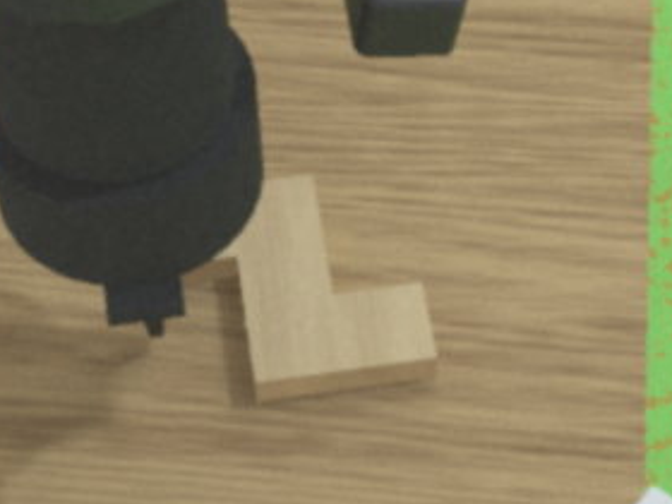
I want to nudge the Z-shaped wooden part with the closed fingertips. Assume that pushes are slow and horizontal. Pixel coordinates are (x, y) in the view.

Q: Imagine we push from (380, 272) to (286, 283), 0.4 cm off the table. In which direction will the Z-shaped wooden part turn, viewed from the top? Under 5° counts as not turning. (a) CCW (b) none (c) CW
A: b
